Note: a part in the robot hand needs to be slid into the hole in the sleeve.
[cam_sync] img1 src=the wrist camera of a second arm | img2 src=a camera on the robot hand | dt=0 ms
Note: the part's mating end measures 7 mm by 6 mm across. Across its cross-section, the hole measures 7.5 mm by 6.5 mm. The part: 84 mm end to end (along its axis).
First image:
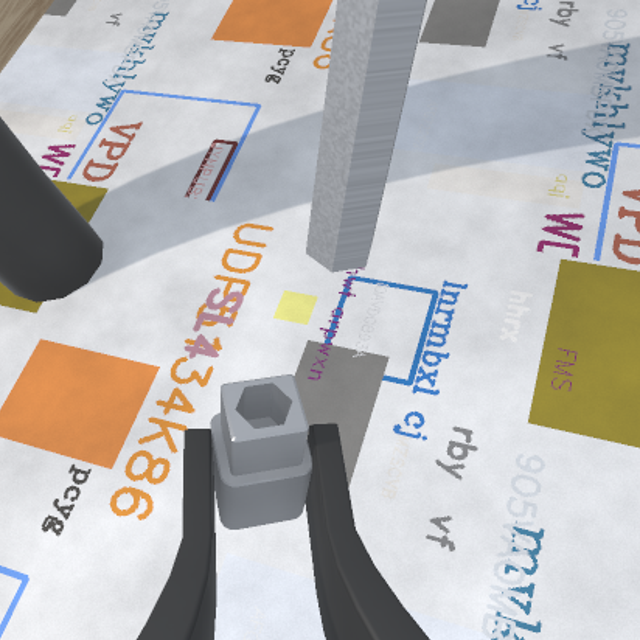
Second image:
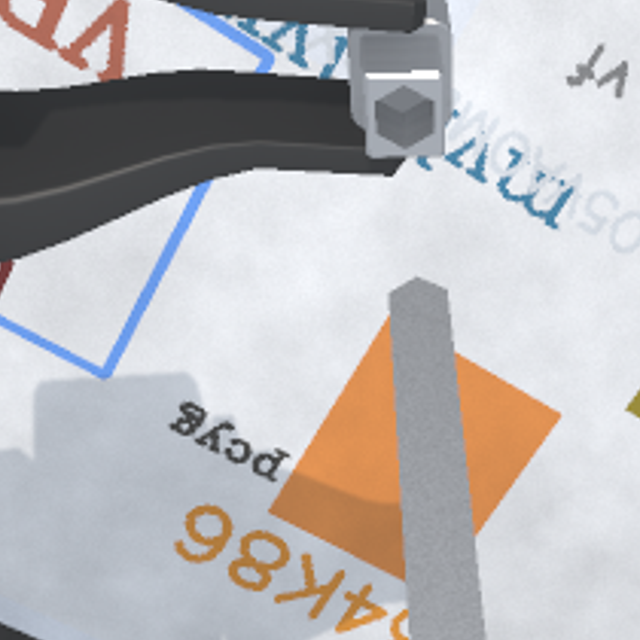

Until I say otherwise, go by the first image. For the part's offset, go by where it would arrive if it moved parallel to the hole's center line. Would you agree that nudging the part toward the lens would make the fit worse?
No

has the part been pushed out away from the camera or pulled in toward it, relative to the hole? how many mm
pushed out away from the camera, 2.2 mm

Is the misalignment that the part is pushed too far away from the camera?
Yes

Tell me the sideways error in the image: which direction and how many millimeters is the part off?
Right, 6.0 mm
